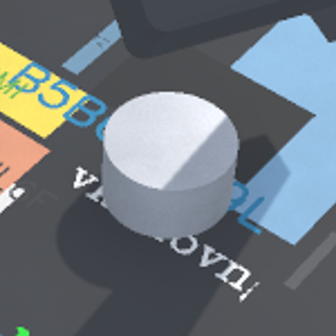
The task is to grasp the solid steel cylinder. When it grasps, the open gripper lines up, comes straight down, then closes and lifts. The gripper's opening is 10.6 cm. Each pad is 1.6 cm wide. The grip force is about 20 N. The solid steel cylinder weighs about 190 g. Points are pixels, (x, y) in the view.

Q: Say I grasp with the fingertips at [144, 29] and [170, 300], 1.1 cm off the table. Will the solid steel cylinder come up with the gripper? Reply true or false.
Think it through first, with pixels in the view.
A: Way in: clear.
The fingers overlap it by 1.0 cm from their tips.
Width at the pads: 3.7 cm
Once gripped, the pads press on it head-on.
Weight: about 190 g
Center of mass: [168, 164], 0.3 cm horizontally from the middle of where it's gripped
The pads can hold that.
Answer: true
